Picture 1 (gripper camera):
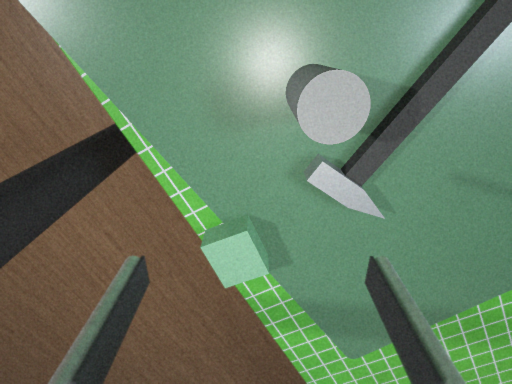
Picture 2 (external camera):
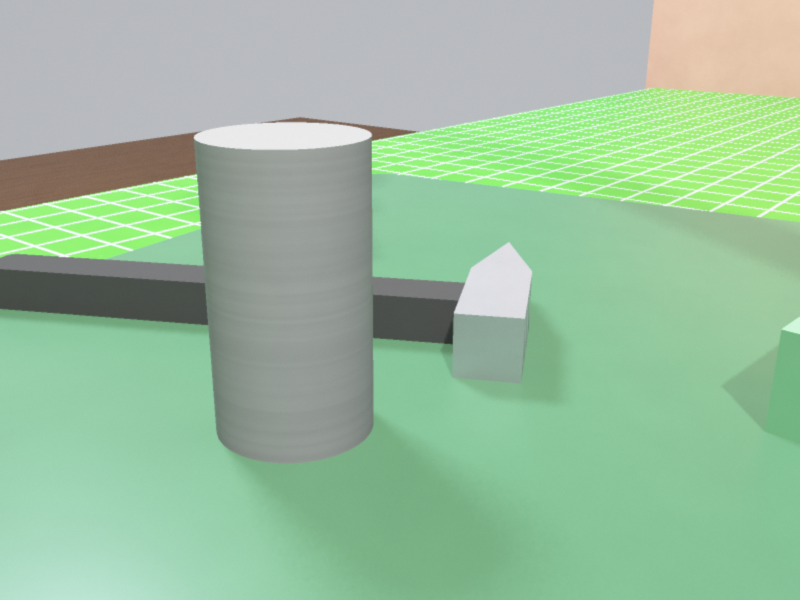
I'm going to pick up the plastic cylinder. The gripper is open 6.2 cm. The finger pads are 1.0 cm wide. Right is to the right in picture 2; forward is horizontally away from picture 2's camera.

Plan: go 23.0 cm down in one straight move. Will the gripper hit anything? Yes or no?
Yes
